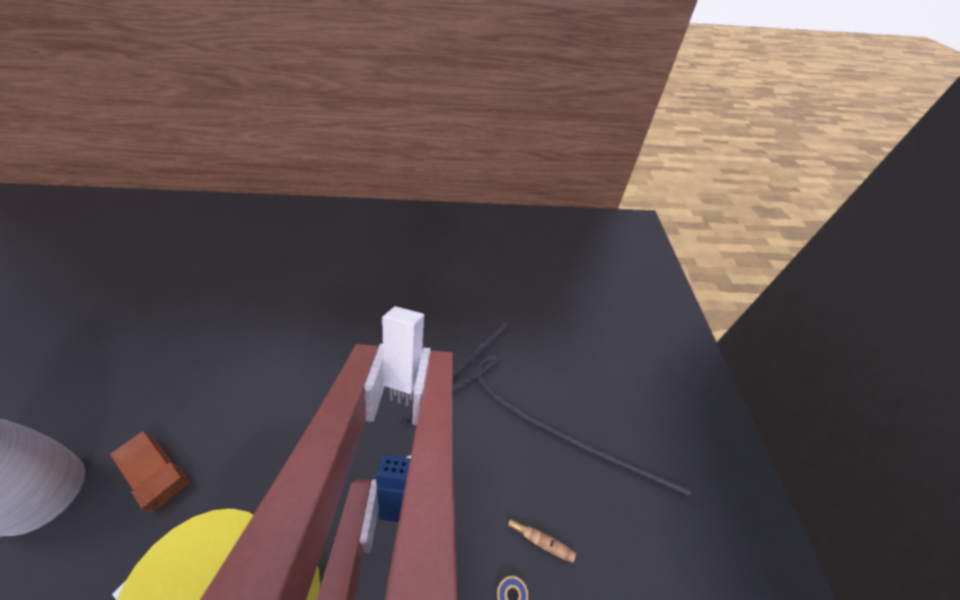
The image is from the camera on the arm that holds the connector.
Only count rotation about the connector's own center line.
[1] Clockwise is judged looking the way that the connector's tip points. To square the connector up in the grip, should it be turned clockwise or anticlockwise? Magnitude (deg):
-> Anticlockwise, 17.8°
